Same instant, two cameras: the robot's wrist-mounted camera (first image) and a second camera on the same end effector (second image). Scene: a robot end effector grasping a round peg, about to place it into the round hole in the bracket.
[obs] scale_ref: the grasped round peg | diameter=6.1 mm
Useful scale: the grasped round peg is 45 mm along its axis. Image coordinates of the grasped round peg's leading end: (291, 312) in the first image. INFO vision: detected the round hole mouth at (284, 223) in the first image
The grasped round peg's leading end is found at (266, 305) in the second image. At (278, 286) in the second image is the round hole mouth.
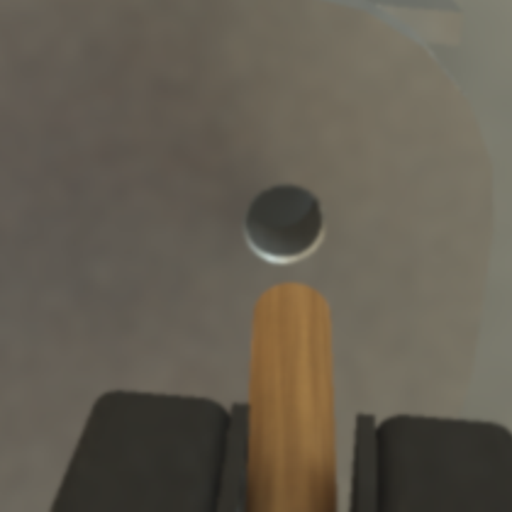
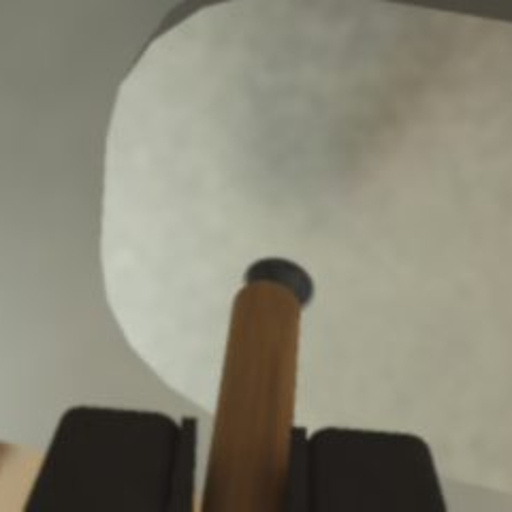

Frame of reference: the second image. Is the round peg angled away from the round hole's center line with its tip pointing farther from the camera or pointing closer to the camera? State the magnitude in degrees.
7° farther

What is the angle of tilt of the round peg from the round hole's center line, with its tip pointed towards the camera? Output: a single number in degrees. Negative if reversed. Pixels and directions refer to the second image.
-7

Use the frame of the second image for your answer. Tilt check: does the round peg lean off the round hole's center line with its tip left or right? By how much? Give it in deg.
5° left

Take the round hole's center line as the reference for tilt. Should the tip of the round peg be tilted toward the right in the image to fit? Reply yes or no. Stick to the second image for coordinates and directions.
yes
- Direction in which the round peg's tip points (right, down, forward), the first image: [0.04, -0.30, 0.95]
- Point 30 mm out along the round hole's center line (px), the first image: (330, 429)
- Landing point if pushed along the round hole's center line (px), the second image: (280, 252)
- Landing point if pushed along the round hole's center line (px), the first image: (283, 269)
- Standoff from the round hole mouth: 7.5 mm

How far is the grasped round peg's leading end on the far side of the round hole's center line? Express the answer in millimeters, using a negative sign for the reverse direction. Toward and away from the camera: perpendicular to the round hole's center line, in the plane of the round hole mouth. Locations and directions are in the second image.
-4.0

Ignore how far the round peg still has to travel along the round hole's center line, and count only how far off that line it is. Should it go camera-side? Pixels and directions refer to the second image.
No.
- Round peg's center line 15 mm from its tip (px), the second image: (253, 422)
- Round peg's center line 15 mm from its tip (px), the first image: (290, 440)

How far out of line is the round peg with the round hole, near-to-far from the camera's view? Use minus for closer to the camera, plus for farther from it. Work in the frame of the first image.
+4.0 mm
